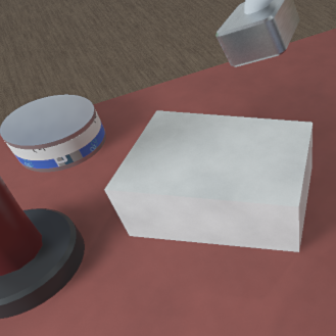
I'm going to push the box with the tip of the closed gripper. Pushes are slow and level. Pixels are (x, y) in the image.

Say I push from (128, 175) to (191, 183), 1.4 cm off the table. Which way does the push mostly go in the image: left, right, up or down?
right

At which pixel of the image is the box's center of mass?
(224, 177)

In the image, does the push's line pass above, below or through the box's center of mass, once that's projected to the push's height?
Through it

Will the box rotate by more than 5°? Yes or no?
No
